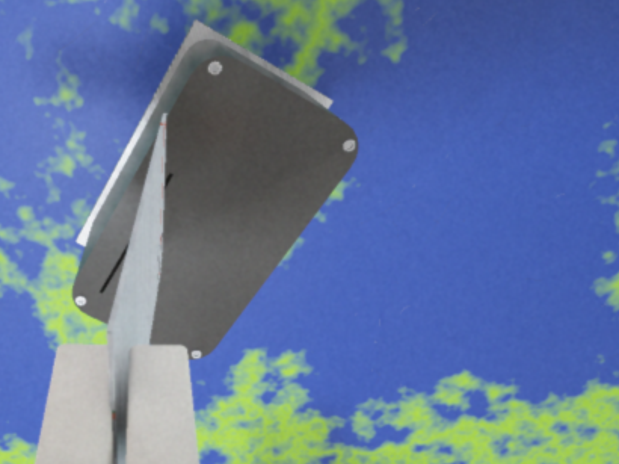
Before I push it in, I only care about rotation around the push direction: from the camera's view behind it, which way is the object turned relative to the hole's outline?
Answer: Counterclockwise
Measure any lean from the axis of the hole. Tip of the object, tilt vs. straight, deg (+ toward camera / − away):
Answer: 8.6°
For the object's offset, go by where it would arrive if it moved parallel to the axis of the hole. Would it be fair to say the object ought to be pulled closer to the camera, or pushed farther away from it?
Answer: pushed
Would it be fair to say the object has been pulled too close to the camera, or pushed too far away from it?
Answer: pulled
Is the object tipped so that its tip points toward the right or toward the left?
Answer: Its tip points toward the right.
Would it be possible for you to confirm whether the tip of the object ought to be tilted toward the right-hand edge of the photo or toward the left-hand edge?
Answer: It ought to be tilted toward the left-hand edge.
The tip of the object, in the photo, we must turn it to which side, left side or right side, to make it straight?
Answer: left
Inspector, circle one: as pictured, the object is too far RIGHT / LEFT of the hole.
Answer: Right
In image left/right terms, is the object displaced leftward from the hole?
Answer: No
